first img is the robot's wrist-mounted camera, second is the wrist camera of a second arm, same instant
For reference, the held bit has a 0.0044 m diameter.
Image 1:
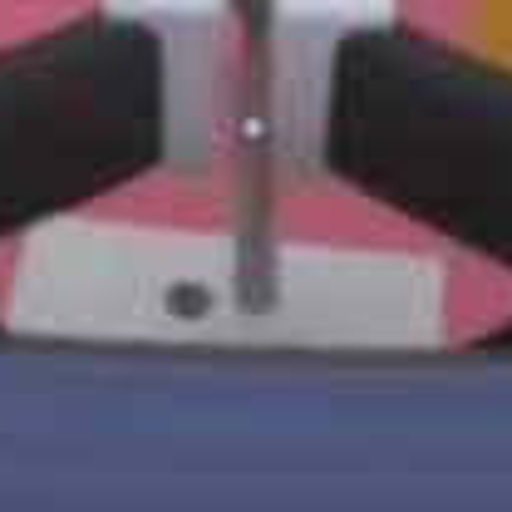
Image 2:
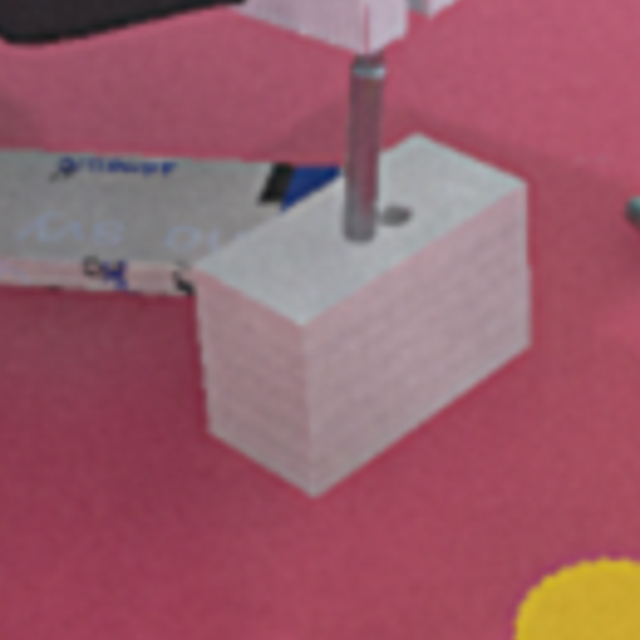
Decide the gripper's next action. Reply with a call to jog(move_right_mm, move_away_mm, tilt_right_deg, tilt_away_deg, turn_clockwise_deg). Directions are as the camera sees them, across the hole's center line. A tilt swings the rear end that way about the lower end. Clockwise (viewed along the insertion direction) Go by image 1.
jog(-6.7, 0.5, 2, -6, 0)
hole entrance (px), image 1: (188, 298)
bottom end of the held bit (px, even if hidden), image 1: (257, 302)
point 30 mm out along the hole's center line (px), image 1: (186, 95)
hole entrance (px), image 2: (392, 215)
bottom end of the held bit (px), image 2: (358, 236)
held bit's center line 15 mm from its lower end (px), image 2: (364, 138)
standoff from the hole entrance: 0.3 mm
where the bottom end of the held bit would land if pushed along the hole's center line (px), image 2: (358, 238)
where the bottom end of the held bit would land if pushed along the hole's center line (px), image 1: (256, 304)
